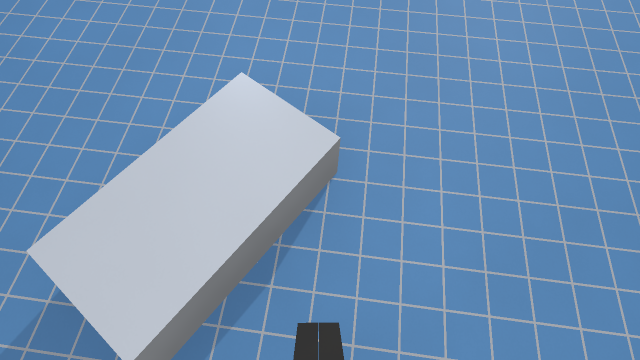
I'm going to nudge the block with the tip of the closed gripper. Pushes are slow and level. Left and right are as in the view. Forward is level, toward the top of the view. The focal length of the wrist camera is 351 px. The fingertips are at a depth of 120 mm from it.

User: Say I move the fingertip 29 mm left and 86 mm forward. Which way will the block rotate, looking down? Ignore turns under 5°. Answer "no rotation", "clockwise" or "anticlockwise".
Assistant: anticlockwise

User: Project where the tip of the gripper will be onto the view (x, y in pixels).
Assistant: [253, 135]

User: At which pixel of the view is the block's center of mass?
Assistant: [207, 205]
